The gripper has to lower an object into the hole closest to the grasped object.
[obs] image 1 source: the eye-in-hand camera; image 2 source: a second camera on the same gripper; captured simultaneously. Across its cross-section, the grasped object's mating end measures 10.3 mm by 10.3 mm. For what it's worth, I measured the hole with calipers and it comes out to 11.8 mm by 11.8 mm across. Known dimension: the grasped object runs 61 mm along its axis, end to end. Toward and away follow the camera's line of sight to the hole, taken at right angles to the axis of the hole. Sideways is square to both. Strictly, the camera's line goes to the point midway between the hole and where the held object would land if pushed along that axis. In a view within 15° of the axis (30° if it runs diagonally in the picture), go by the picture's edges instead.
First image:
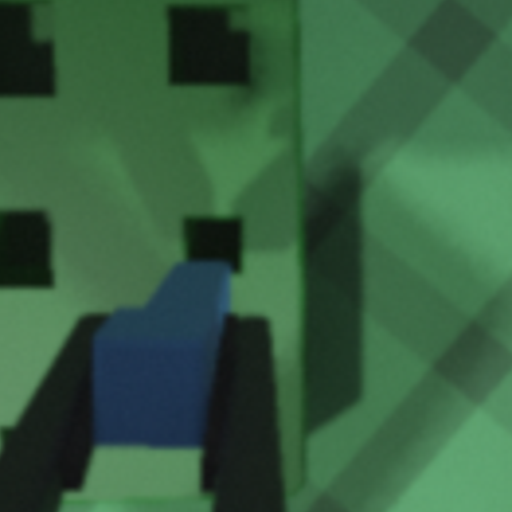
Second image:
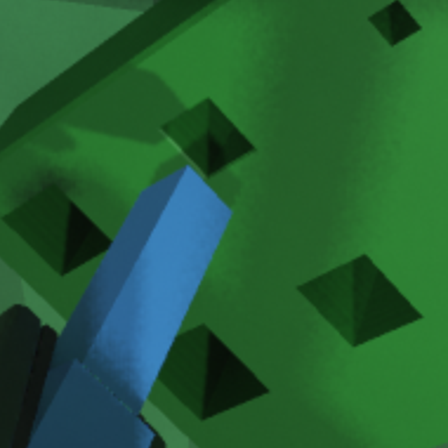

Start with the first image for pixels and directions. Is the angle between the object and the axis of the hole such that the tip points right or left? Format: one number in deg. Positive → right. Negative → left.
+1
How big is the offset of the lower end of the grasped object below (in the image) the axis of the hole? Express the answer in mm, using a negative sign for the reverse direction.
+4.7
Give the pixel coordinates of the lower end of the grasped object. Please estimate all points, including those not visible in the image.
(203, 290)
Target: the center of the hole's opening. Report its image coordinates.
(213, 245)
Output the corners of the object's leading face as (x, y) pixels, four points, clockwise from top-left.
(175, 262), (231, 262), (231, 317), (175, 317)
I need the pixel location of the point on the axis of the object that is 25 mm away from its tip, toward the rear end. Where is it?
(185, 324)
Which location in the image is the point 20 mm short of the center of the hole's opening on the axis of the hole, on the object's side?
(203, 265)
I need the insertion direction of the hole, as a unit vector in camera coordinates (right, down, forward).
[-0.02, -0.06, 1.00]
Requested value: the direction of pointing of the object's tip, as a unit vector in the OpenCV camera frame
[0.00, -0.06, 1.00]
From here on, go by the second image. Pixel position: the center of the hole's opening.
(206, 139)
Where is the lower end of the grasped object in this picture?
(186, 201)
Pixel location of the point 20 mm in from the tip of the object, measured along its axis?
(141, 290)
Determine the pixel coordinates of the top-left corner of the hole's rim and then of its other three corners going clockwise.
(160, 129), (207, 98), (254, 149), (206, 177)
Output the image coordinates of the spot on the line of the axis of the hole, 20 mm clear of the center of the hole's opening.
(166, 212)
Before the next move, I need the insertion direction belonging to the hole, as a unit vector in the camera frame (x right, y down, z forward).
[0.28, -0.57, 0.77]
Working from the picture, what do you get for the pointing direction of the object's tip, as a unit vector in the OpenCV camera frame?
[0.27, -0.58, 0.77]
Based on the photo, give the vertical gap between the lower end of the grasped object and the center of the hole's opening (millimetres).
20.0
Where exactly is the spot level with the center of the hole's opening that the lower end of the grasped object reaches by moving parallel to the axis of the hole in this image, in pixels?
(226, 128)
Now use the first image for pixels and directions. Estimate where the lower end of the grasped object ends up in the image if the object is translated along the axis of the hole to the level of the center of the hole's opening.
(213, 268)
